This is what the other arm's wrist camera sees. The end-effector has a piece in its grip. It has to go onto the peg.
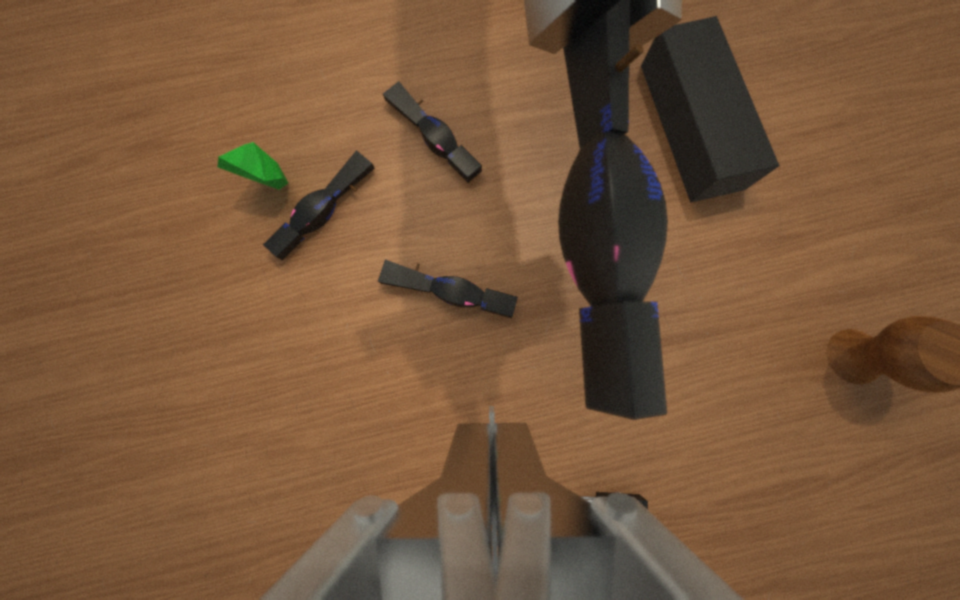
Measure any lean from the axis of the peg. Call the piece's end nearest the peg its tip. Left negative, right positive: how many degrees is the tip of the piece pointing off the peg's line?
2°

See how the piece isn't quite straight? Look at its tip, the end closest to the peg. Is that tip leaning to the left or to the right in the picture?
Right

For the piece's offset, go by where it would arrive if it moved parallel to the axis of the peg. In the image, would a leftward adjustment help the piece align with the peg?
Yes

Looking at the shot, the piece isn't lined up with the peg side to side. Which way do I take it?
Left

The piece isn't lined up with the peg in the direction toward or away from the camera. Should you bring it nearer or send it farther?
Farther

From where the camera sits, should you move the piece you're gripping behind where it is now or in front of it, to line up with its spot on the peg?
Behind

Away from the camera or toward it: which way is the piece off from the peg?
toward

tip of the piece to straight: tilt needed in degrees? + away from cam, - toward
+4°
